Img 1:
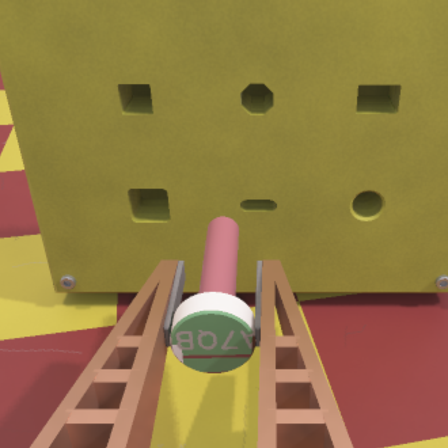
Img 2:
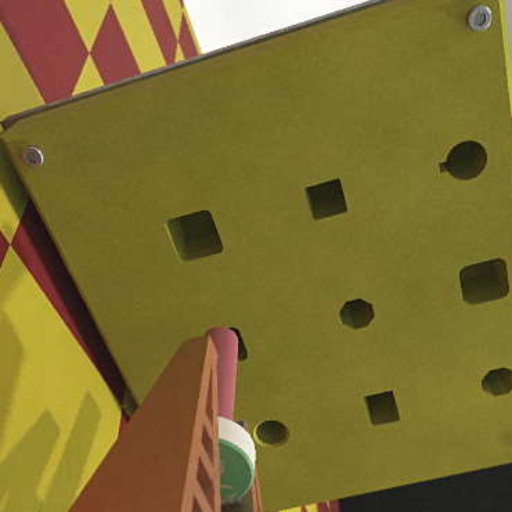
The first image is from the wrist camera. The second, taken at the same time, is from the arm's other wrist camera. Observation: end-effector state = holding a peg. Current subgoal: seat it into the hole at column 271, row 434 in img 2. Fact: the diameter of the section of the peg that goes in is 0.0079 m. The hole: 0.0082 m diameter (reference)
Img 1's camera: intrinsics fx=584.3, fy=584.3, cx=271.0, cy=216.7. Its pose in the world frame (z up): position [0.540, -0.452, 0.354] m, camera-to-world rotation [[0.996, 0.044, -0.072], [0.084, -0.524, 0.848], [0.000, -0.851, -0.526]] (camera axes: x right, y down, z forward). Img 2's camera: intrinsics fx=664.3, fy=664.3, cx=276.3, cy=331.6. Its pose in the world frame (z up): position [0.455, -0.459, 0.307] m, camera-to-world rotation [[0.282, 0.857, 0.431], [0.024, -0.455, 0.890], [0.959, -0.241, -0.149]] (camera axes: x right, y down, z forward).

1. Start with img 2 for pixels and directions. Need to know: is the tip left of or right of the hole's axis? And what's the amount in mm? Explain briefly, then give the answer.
Tip at (220,339), hole at (271,434)
Gap along the axis ≈ 10.8 mm
Pushed straight in, it lands at (224,315)
Its miss has a component of 54.2 px left
Scale that way ≈ 3.97 px/mm
Offset = 54.2 / 3.97 = 13.7 mm
Final answer: Left, 13.7 mm
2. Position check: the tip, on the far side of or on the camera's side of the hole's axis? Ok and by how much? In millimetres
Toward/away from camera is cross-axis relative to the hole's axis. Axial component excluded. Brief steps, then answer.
Img 2: tip at (220,339), hole at (271,434)
Img 1: tip at (223,228), hole at (367,205)
Let g be the gap along the axis, d the offset away from img 2's camera, and s the offset to the right in img 2
s ≈ -13.6 mm
In img 2 it looks -20.8 mm out along the axis: 0.65 g + 0.76 d + 0.04 s = -20.8
In img 1 it looks -36.5 mm across the axis (right is positive): 0.78 d + 0.62 s = -36.5
Solving: g = 10.9 mm, d = -36.0 mm
Final answer: Camera's side, 36.0 mm
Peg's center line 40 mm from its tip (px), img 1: (213,337)
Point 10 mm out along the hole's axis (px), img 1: (373,225)
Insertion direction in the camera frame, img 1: [0.00, -0.53, 0.85]
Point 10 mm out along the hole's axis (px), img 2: (270,459)
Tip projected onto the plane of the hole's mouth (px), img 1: (226,206)
